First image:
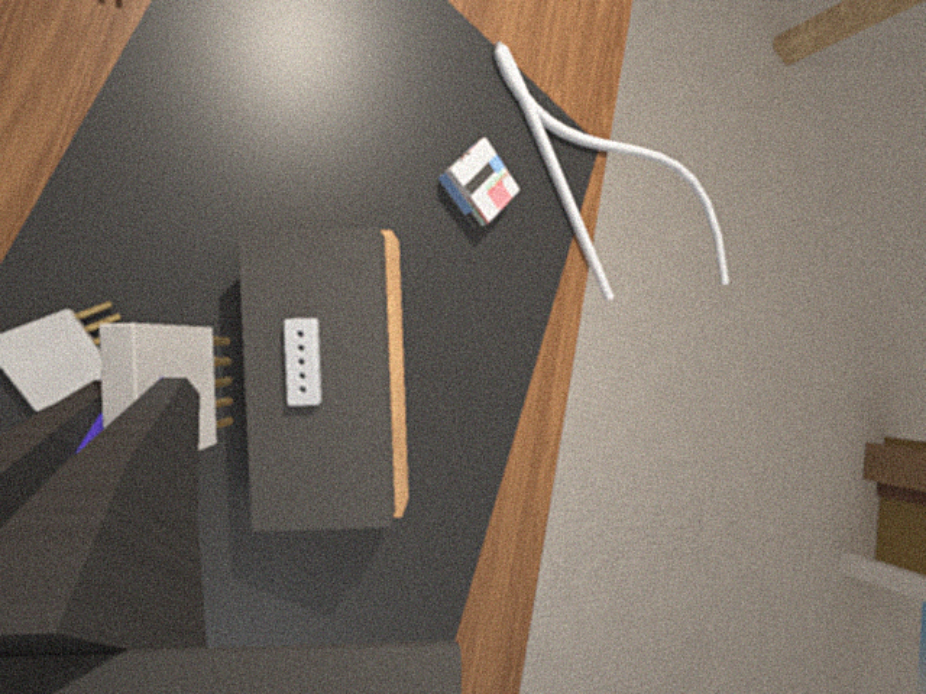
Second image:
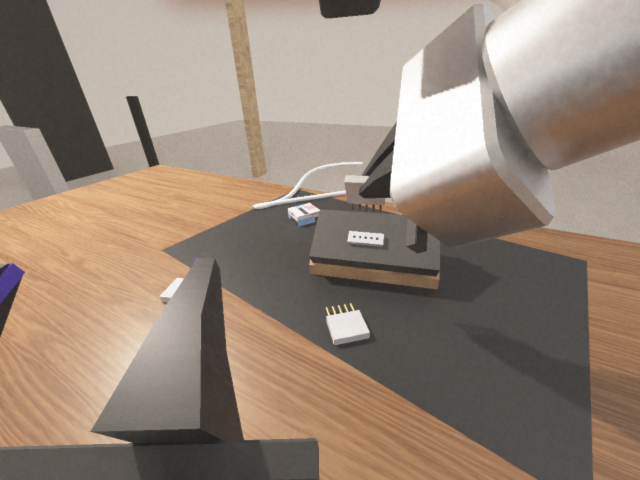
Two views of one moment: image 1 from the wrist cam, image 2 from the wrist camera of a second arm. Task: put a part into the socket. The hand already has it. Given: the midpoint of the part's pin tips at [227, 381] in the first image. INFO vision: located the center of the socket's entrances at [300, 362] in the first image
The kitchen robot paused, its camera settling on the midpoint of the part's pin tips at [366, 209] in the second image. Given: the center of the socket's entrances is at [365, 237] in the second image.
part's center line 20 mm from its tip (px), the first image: [175, 390]
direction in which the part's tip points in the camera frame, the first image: [-0.01, -0.01, 1.00]
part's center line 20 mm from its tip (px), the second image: [365, 193]
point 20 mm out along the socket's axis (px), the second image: [365, 226]
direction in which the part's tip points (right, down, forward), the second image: [0.17, 0.47, 0.86]
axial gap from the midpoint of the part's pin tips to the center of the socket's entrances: 47 mm
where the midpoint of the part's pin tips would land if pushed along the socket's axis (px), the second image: [367, 238]
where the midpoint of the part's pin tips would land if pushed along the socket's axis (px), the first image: [298, 367]

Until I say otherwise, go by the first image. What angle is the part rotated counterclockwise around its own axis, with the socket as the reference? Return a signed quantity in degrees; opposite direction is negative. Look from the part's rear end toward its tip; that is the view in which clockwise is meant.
-0.3

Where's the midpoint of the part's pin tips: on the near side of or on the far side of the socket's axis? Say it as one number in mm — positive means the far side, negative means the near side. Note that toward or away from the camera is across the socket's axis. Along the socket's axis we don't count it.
+1

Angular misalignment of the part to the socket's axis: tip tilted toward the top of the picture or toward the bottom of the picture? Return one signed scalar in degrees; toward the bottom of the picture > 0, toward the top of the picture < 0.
+0.6

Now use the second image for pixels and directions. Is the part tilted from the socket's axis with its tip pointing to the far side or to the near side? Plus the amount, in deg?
0.4° to the near side
